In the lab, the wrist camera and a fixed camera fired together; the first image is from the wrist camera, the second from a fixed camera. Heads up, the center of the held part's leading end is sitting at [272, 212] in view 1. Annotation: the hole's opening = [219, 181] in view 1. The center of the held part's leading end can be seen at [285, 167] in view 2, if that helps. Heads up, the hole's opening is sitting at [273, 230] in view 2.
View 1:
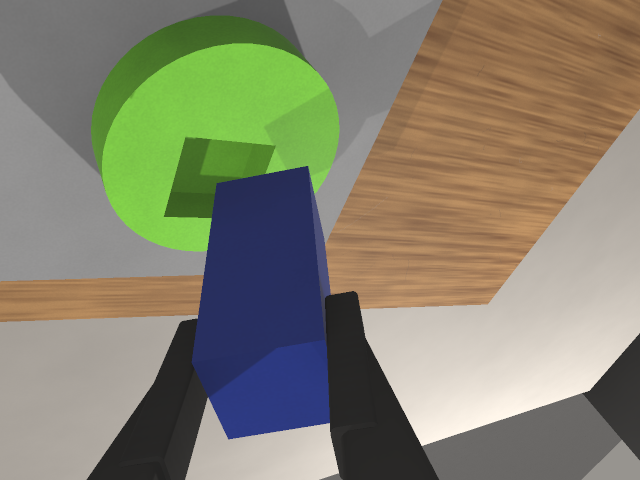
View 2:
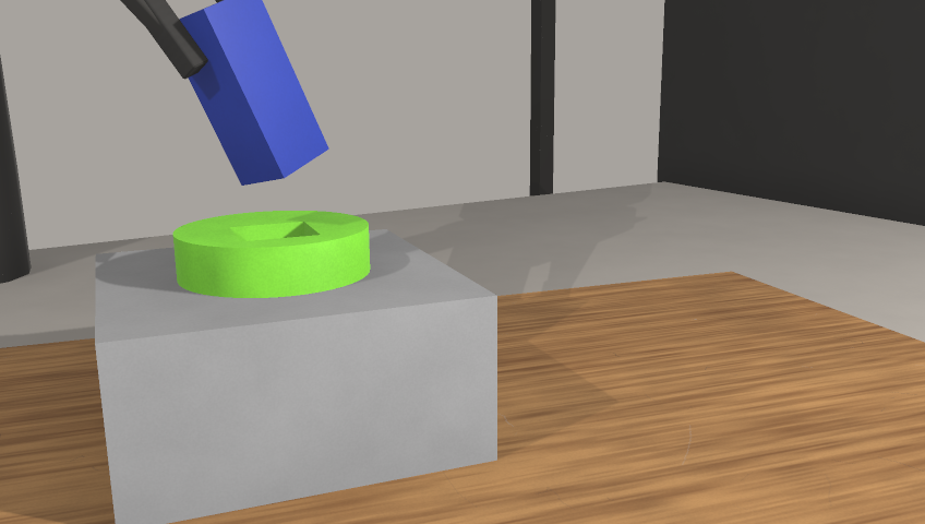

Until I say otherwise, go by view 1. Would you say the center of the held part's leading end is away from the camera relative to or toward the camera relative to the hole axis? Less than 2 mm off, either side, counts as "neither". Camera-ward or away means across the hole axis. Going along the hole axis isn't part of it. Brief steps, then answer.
View 1: tip at [272, 212], hole at [219, 181]
View 2: tip at [285, 167], hole at [273, 230]
Let g be the gap along the axis, d the offset away from view 1's camera, and s the offset to the right in view 1
s ≈ 9.1 mm
In view 1 it looks 14.0 mm out along the axis: 0.65 g + 0.76 d - 0.03 s = 14.0
In view 2 it looks 23.3 mm out along the axis: 0.98 g - 0.12 d + 0.14 s = 23.3
Solving: g = 22.4 mm, d = -0.4 mm
Final answer: neither
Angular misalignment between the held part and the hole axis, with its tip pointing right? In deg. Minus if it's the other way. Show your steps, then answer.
Tip at [272, 212]
50 mm back along its center line: [273, 348]
If it were straight, that would be at [354, 351]
The difference has a component of 68.6 px left
At about 4.65 px/mm, that's 68.6 / 4.65 = 14.8 mm
Its rear end leans asin(14.8 / 50) = 17° that way, so its tip points right
Final answer: 17
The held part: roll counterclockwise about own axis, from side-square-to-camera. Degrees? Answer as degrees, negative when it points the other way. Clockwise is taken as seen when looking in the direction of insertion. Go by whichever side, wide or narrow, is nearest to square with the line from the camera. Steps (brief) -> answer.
Across its tip, its midline runs from [229, 220] to [316, 203]
Square to the camera, that would run from [227, 212] to [317, 212]
So it's rolled about 13° counterclockwise
Final answer: 13
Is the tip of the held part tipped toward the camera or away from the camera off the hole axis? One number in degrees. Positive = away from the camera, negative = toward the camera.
14
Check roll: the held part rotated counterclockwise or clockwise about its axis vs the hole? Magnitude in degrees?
counterclockwise, 31°
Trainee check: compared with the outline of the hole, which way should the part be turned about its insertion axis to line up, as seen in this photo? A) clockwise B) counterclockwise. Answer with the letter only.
A
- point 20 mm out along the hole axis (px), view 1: [241, 223]
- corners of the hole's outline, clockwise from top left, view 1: [185, 136], [275, 145], [248, 218], [163, 216]
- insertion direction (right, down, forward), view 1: [-0.41, -0.65, 0.64]
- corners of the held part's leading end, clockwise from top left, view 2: [241, 185], [286, 157], [329, 149], [284, 178]
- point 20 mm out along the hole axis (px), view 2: [270, 176]
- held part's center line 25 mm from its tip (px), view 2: [255, 104]
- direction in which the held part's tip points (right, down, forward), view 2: [0.36, 0.86, 0.36]
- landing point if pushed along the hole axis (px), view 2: [288, 226]
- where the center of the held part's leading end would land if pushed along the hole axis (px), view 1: [245, 166]
